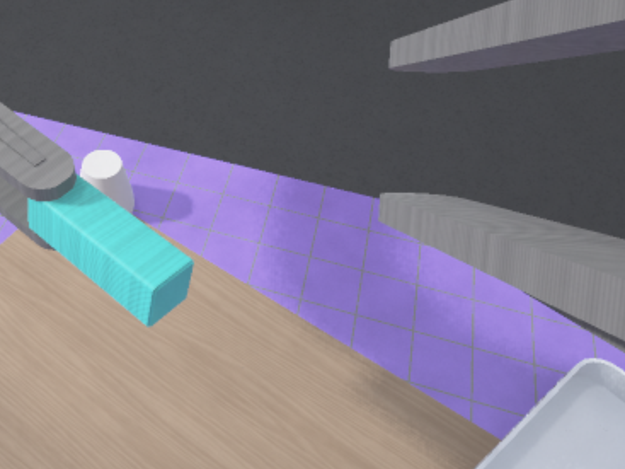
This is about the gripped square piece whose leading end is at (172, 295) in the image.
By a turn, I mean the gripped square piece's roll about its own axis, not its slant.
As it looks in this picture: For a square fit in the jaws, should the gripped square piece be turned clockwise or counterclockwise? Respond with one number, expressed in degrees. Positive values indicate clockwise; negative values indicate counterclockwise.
-10
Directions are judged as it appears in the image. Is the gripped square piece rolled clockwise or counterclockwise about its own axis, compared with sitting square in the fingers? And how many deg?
clockwise, 10°
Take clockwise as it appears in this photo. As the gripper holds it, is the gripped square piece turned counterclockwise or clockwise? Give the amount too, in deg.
clockwise, 10°
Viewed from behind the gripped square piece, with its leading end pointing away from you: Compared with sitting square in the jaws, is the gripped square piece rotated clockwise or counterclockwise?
counterclockwise
